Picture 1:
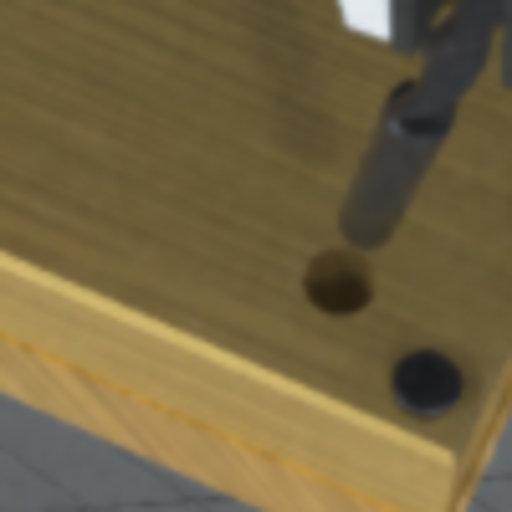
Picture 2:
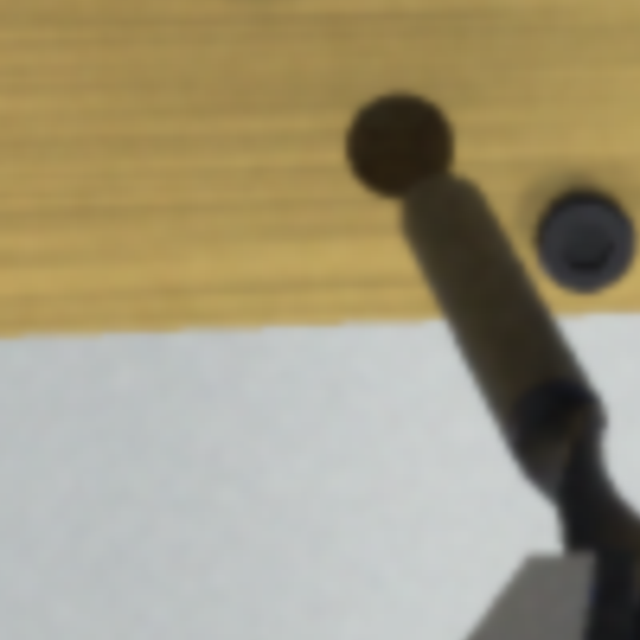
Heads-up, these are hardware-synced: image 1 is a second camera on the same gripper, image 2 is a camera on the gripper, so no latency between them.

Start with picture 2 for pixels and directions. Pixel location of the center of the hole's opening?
(400, 147)
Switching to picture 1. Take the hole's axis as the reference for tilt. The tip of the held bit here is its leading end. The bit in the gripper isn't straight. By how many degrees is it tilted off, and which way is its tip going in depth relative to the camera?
8°, tip away from the camera
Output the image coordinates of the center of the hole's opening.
(340, 281)
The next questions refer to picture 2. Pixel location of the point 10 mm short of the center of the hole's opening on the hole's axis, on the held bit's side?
(408, 194)
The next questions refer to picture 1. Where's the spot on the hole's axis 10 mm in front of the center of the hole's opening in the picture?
(345, 233)
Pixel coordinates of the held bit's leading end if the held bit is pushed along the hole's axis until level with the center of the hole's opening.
(358, 289)
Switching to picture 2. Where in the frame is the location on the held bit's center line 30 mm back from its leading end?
(567, 448)
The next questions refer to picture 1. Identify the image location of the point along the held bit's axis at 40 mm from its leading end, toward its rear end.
(450, 50)
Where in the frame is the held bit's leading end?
(366, 221)
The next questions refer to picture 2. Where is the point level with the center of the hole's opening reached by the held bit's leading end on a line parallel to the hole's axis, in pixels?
(429, 146)
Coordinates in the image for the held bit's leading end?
(442, 213)
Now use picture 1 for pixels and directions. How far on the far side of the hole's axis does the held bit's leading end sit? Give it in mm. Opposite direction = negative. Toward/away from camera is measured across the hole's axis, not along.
-0.6
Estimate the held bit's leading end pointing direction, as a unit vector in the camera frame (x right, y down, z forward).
[-0.14, 0.20, 0.97]
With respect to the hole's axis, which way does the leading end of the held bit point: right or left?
Left
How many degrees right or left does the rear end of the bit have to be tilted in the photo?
6° left.
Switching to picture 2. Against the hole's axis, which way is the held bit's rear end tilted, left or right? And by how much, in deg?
Right, 8°
